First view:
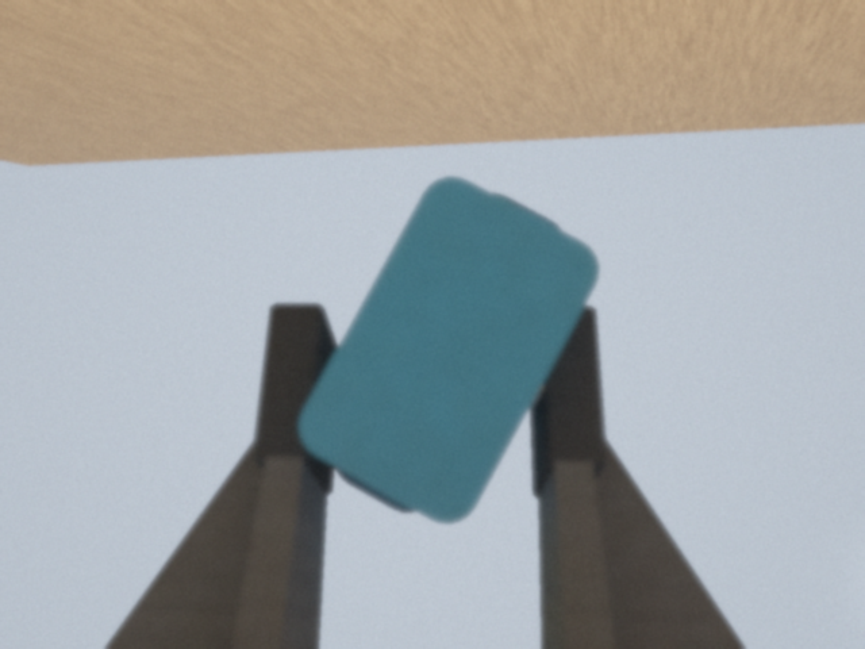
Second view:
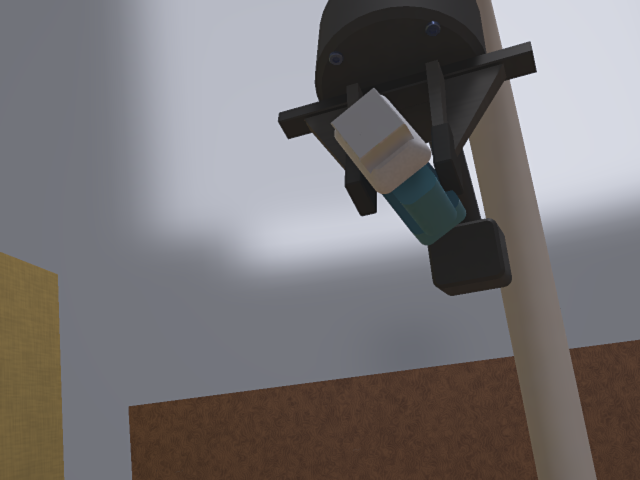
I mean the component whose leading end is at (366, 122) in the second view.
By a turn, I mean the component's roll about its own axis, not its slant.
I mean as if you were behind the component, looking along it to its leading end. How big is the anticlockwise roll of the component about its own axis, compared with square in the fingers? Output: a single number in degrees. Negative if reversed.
-28.1
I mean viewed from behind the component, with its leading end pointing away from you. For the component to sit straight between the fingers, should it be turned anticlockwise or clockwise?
anticlockwise
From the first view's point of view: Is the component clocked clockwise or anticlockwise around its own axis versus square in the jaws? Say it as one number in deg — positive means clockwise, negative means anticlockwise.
28.1
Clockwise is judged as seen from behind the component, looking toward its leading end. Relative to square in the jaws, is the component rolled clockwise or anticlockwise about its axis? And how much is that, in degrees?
clockwise, 28.1 degrees
